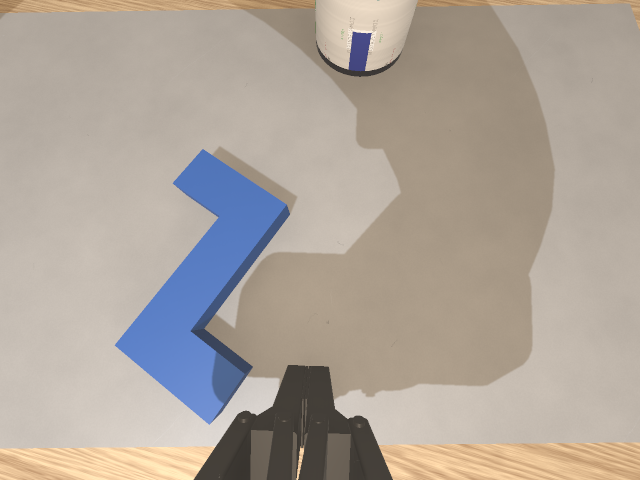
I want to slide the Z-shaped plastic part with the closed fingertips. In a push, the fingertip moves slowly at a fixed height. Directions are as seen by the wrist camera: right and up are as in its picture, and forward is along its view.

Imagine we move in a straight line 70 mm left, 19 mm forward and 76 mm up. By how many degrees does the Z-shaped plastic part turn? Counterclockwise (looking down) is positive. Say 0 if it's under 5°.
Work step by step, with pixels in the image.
The push goes from (307, 386) to (192, 243).
In the image, it goes mostly up.
The center of mass is at (211, 272).
The push's line passes through the center of mass.
Pushing up, through the center of mass, slides it with almost no turn.
Answer: 0

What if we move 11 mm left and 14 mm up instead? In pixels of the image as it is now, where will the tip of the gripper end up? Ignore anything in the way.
(286, 359)

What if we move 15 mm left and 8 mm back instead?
(278, 394)
